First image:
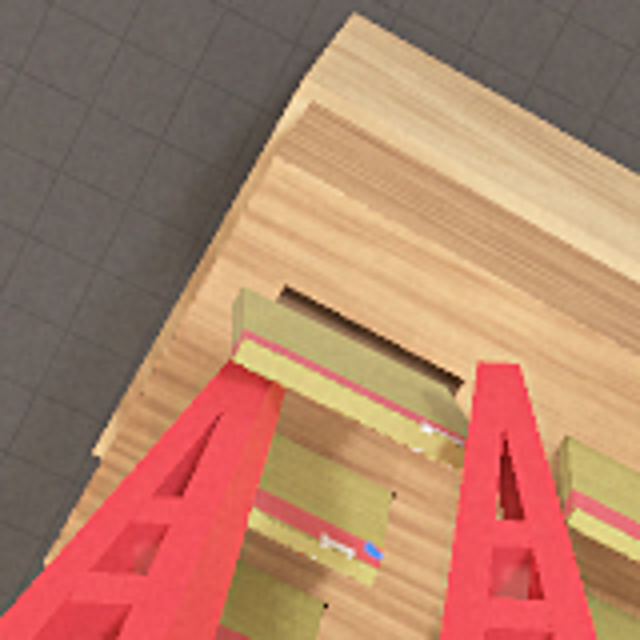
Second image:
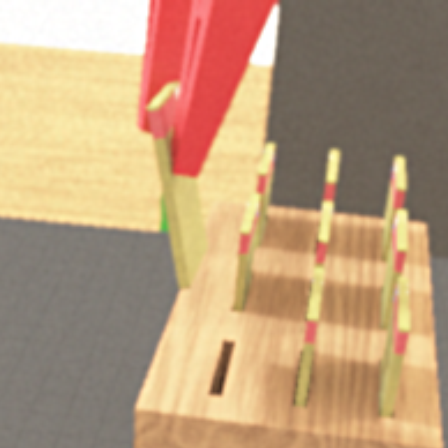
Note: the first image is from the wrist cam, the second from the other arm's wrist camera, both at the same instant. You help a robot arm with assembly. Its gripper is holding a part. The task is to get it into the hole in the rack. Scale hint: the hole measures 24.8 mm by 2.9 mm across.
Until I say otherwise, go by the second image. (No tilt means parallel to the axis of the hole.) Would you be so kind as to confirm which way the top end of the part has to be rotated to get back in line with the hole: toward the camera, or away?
Toward

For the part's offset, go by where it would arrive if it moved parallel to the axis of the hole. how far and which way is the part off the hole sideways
7 mm left

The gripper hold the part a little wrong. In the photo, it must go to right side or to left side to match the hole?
Right side

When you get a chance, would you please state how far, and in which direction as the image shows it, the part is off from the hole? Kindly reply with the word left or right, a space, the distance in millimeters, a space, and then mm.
left 7 mm

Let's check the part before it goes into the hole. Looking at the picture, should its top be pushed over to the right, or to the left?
Right

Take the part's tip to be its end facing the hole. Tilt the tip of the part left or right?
Left

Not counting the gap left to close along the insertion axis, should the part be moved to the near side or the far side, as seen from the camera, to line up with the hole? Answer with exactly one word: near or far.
far

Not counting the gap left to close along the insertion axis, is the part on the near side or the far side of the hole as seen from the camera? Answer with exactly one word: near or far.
near
